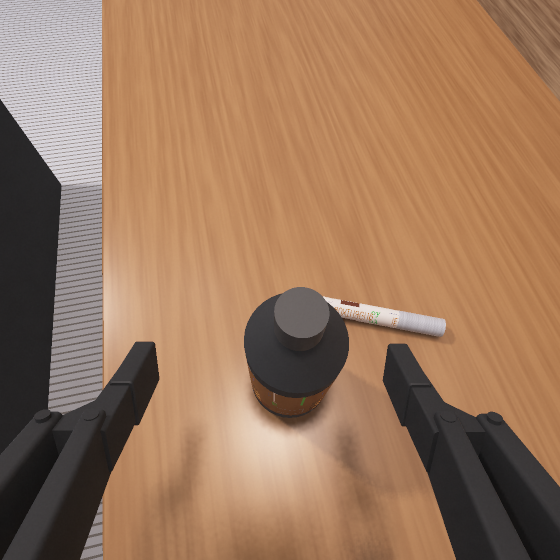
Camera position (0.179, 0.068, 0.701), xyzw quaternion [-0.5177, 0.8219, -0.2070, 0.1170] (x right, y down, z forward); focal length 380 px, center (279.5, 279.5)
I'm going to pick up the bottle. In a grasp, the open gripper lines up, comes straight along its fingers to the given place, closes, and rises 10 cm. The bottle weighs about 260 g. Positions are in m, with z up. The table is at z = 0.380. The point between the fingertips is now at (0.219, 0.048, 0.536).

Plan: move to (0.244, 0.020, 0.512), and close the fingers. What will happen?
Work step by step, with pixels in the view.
Open fingertips: (206, 309) and (391, 311)
Their height above the table: 0.132 m
Way in: clear.
The fingers overlap it by 0.023 m from their tips.
Width at the pads: 0.027 m
Once gripped, the pads press on it head-on.
Weight: about 260 g
Center of mass: (293, 358)
The pads can hold that.
Answer: It's held firmly, and lifts cleanly.
